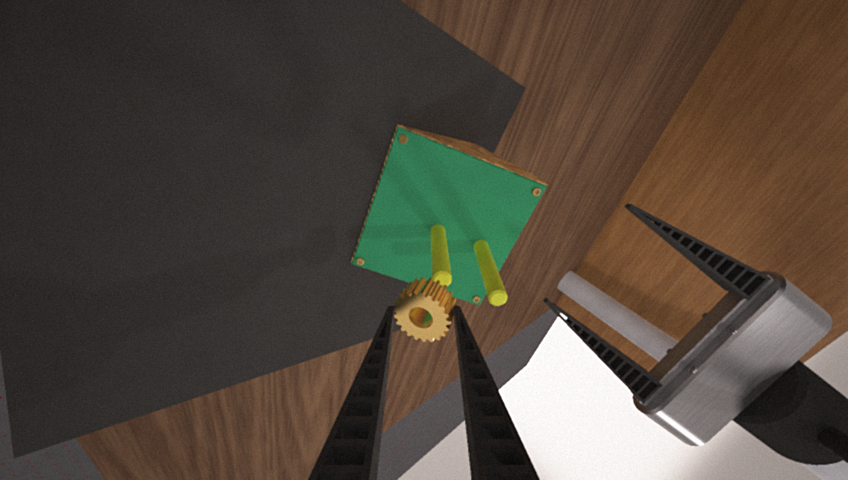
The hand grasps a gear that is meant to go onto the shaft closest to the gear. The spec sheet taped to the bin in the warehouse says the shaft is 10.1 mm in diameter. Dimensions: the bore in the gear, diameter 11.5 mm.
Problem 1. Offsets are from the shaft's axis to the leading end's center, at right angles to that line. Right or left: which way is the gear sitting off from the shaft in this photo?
left
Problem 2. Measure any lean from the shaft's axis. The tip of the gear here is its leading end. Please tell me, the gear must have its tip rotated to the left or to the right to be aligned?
To the left.
